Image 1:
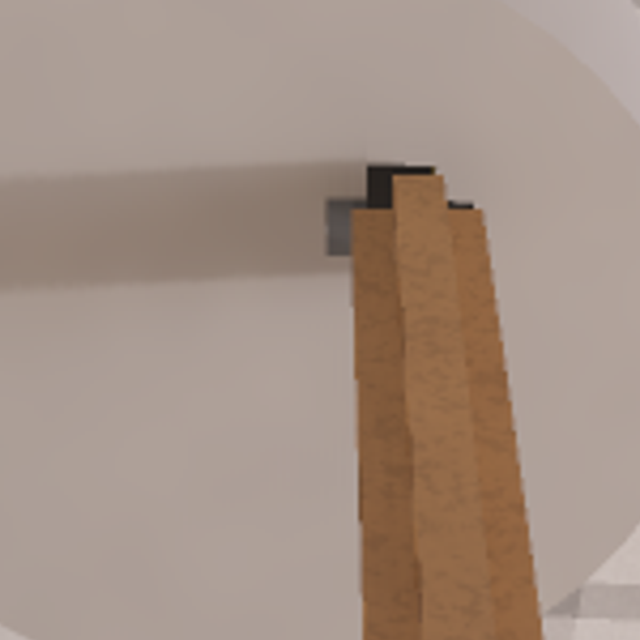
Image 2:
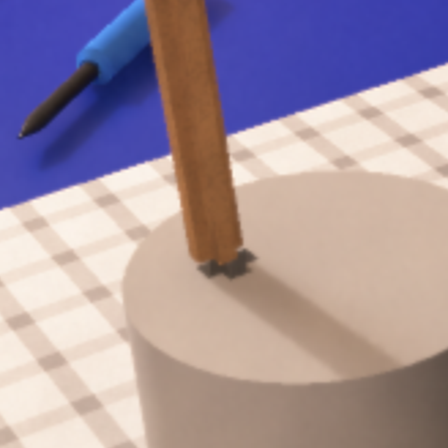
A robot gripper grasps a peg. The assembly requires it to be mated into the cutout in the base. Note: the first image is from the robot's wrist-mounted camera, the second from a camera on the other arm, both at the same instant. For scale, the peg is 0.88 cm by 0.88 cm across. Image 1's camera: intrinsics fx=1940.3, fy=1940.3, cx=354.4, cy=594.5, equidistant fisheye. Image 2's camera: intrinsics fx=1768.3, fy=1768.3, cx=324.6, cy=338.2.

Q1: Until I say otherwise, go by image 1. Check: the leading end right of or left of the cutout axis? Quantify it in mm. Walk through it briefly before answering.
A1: Leading end at x=416, y=231, cutout at x=399, y=228
Gap along the axis ≈ 2.3 mm
Pushed straight in, it lands at x=416, y=214
Its miss has a component of 17.1 px right
Scale that way ≈ 14.69 px/mm
Offset = 17.1 / 14.69 = 1.2 mm
Answer: Right, 1.2 mm

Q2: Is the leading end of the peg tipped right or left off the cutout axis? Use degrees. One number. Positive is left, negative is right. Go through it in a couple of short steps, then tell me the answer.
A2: Leading end at x=416, y=231
30 mm back along its center line: x=440, y=504
If it were straight, that would be at x=420, y=514
The difference has a component of 19.8 px right
At about 18.33 px/mm, that's 19.8 / 18.33 = 1.1 mm
Its rear end leans asin(1.1 / 30) = 2° that way, so its leading end points left
Answer: 2

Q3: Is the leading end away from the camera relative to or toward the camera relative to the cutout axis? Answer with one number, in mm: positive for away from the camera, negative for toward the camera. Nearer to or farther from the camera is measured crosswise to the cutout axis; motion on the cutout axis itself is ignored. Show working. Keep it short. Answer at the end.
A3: Image 1: leading end at x=416, y=231, cutout at x=399, y=228
Image 2: leading end at x=216, y=251, cutout at x=227, y=263
Let g be the gap along the axis, d the offset away from image 1's camera, and s the offset to the right in image 1
s ≈ 1.2 mm
In image 1 it looks 0.2 mm out along the axis: 0.51 g + 0.86 d - 0.01 s = 0.2
In image 2 it looks 2.2 mm out along the axis: 0.85 g + 0.25 d + 0.46 s = 2.2
Solving: g = 2.3 mm, d = -1.1 mm
Answer: -1.1

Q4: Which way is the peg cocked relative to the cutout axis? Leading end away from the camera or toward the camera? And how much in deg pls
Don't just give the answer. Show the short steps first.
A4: If it were straight, the peg would be seen about 31° from end-on
It's seen about 30° from end-on
Its rear end leans 31 - 30 = 1° toward the camera, so its leading end points away from the camera
Answer: Away, 1 deg

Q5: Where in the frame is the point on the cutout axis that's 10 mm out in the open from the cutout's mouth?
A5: x=399, y=308

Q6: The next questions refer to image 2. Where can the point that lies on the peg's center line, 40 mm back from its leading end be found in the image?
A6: x=180, y=35

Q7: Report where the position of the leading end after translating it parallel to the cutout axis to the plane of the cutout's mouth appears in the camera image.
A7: x=218, y=262
